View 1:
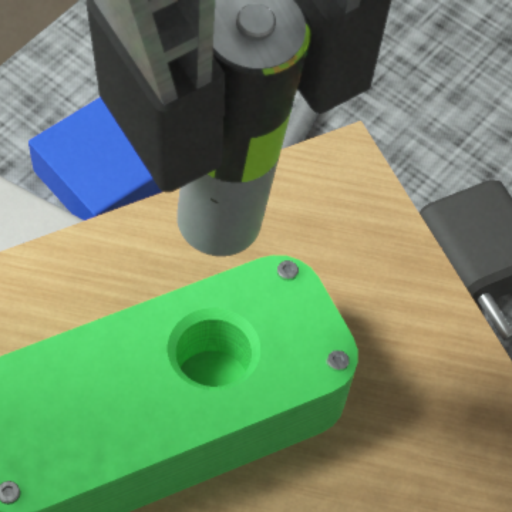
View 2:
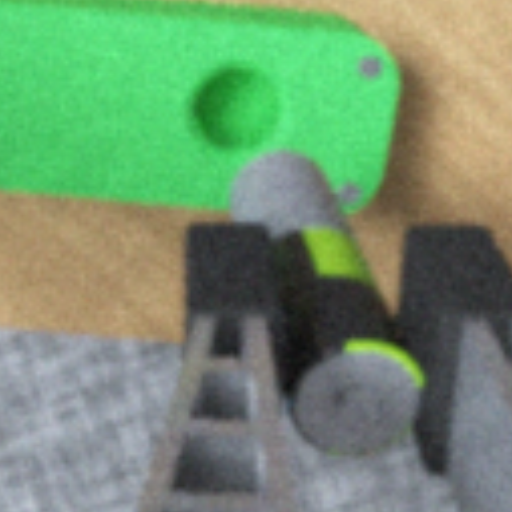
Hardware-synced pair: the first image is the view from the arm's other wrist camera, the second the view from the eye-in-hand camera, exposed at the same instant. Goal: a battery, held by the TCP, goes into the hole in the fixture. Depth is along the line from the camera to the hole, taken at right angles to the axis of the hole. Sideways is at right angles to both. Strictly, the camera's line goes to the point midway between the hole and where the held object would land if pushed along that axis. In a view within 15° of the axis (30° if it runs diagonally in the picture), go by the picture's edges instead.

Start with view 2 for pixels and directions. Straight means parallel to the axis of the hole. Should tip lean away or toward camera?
away

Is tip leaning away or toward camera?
toward

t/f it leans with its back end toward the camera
false
